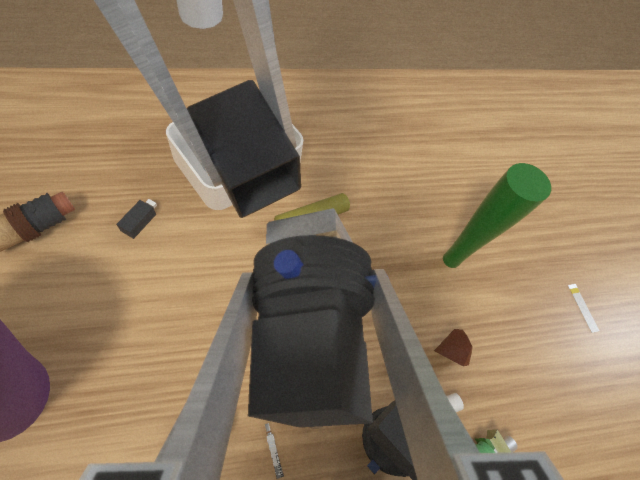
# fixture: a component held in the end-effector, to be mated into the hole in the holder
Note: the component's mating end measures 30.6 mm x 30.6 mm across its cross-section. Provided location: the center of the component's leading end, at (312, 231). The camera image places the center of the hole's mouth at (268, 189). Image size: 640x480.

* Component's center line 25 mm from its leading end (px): (313, 282)
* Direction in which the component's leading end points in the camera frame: [-0.02, -0.88, 0.48]
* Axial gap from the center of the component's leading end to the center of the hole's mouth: 27.9 mm
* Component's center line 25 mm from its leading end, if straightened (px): (339, 278)
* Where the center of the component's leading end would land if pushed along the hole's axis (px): (283, 182)
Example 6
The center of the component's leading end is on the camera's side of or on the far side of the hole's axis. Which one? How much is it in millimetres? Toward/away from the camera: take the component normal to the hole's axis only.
1.5 mm to the far side
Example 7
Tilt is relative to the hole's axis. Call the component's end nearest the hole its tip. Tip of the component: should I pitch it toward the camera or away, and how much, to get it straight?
Toward, 16°
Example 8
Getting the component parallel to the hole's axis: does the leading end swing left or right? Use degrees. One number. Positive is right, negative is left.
-25
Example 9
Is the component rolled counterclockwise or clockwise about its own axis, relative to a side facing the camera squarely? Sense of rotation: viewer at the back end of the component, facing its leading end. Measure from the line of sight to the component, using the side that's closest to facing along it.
Counterclockwise
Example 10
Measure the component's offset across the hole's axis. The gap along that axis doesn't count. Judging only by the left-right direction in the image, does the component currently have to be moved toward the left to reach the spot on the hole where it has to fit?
Yes
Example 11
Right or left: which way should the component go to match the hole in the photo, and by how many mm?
Left, 7.7 mm
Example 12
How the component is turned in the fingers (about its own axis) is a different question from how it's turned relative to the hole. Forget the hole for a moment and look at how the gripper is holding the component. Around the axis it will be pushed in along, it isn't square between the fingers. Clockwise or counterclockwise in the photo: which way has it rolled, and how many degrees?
counterclockwise, 19 degrees
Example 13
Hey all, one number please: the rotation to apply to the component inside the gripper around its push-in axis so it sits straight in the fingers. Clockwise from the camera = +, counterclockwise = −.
19°
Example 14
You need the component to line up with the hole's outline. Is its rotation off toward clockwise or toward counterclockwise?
It's off toward counterclockwise.
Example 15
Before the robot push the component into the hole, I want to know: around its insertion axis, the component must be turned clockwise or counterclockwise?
Clockwise
